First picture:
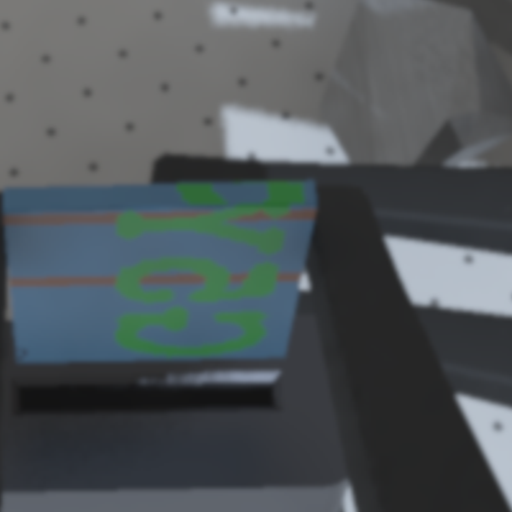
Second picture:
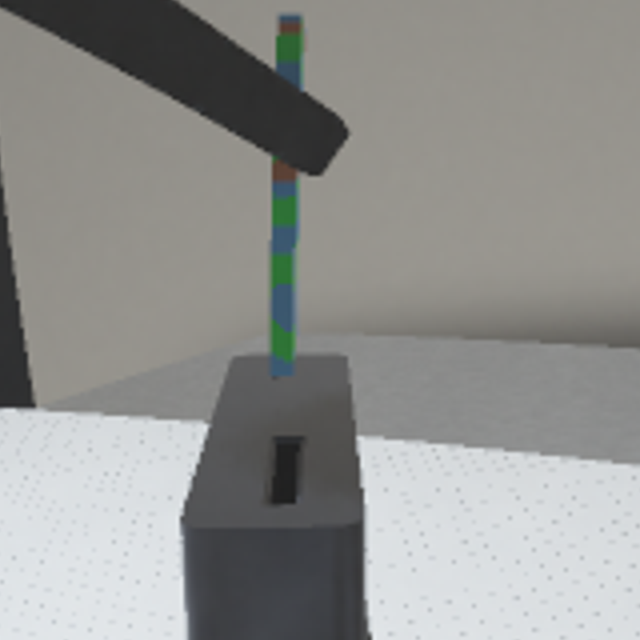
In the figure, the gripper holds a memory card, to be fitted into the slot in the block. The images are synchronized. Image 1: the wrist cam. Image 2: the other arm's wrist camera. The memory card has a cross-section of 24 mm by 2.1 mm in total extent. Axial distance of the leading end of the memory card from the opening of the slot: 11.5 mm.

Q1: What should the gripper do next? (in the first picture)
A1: It's lined up and straight, so push it straight in.
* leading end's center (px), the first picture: (150, 349)
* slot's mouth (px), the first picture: (146, 393)
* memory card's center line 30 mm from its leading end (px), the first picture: (158, 206)
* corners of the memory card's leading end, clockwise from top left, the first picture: (17, 340), (282, 335), (284, 358), (17, 363)
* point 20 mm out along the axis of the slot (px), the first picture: (152, 313)
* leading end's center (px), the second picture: (284, 353)
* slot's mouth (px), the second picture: (285, 467)
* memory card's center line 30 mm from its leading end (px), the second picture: (292, 43)
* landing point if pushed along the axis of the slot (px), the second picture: (285, 467)
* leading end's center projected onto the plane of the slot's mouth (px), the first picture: (146, 393)

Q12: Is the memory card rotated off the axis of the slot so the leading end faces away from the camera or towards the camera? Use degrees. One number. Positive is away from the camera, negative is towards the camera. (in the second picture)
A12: 0
